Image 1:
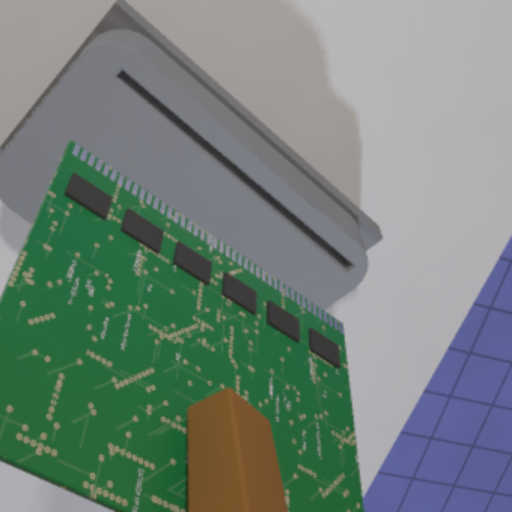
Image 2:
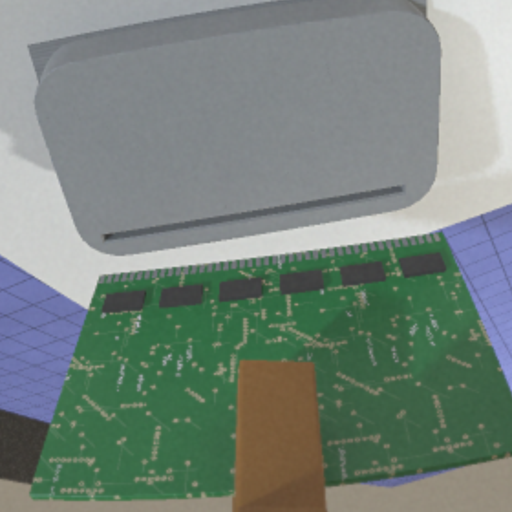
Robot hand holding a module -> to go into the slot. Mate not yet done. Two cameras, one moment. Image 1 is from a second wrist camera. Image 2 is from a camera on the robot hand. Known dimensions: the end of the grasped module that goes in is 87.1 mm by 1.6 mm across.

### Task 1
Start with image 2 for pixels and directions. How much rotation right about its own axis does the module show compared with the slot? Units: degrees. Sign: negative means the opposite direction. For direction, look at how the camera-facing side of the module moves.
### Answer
-1
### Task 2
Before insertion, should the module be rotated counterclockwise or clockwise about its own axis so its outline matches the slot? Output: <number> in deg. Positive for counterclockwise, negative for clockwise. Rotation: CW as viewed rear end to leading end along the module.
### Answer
-1
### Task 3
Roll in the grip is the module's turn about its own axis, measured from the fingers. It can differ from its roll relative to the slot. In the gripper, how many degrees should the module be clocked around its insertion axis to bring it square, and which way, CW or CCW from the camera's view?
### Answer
12° CW
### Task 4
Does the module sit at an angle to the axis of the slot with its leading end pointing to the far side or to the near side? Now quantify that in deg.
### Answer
9° to the far side
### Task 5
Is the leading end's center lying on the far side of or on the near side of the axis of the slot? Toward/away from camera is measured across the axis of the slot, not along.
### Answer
Near side
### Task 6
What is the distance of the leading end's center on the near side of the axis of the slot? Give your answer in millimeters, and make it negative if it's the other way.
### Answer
7
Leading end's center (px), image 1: (218, 241)
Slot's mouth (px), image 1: (242, 177)
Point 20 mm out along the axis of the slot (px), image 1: (242, 216)
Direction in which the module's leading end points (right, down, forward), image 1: [0.11, -0.64, 0.76]
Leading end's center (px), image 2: (268, 258)
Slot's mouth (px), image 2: (254, 215)
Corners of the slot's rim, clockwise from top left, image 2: (106, 235), (399, 187), (399, 193), (109, 241)
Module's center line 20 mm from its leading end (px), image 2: (270, 309)
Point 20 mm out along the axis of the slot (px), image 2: (262, 262)
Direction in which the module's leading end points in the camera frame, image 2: [0.00, -0.44, 0.90]
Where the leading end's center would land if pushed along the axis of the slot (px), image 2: (257, 196)
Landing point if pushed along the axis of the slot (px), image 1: (221, 189)
